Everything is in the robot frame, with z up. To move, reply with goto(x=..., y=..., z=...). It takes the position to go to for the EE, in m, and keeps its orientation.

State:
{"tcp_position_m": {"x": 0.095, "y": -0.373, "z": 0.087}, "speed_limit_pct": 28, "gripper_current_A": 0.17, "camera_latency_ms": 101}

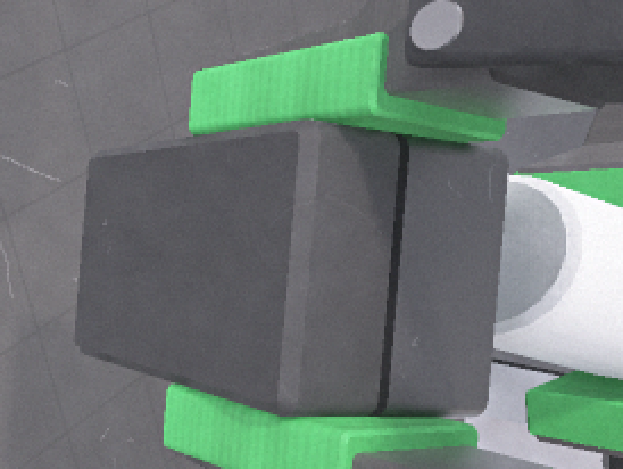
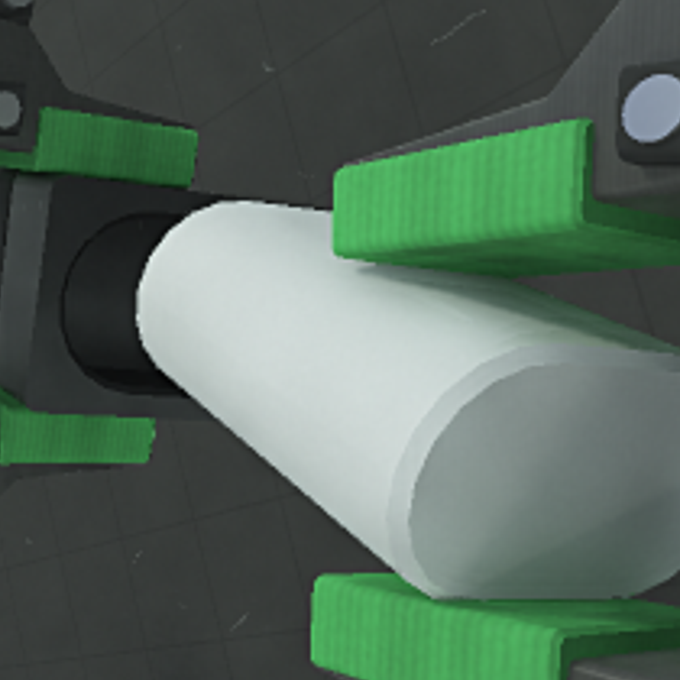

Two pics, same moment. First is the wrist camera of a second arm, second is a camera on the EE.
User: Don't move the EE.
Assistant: goto(x=0.095, y=-0.373, z=0.087)
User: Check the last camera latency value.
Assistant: 101 ms
